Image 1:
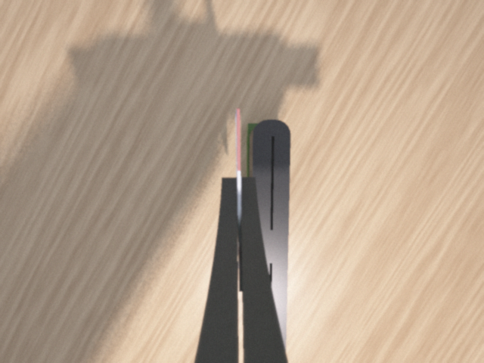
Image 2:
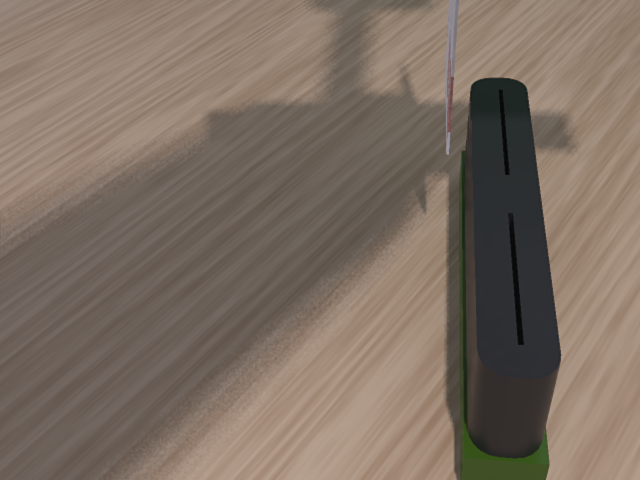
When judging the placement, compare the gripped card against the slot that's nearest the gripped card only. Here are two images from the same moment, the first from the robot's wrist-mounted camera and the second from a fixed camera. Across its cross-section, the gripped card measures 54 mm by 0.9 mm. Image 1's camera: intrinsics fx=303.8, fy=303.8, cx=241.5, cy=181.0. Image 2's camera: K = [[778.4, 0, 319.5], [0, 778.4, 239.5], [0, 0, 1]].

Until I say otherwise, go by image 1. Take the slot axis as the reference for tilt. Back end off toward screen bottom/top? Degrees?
Toward screen bottom, 4.5°
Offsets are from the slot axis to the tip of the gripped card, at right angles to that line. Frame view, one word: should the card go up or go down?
down
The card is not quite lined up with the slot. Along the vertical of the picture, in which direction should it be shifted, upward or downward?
Downward
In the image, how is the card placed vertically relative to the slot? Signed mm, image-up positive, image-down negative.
+10.2 mm
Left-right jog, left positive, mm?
-20.4 mm
